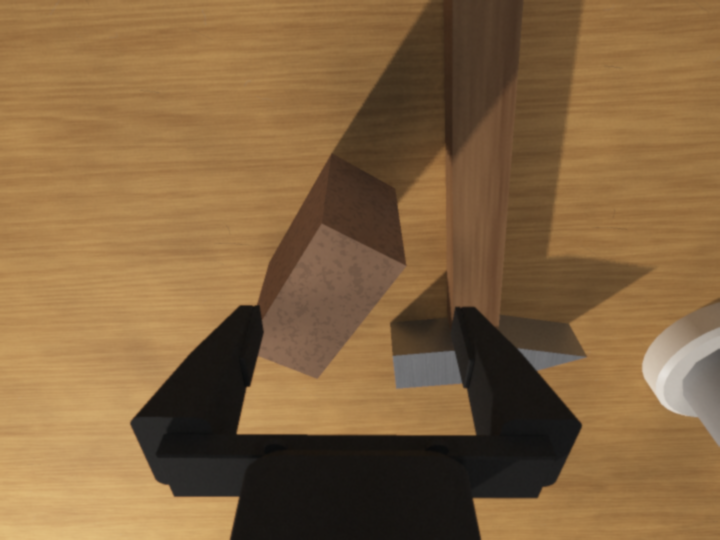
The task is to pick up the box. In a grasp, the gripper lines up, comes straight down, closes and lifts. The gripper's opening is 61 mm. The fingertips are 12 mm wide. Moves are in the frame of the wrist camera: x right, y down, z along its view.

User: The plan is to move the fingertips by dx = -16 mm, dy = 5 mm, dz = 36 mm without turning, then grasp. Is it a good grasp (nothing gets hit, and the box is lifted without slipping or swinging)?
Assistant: No.

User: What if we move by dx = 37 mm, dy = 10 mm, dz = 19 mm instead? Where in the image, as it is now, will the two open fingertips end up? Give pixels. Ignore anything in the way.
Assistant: (376, 340) and (544, 341)

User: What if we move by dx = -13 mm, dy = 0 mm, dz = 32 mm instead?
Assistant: (245, 309) and (401, 310)

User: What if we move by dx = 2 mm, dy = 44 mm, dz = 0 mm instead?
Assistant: (268, 456) and (459, 457)

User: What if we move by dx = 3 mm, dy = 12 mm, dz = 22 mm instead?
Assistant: (283, 344) and (448, 346)
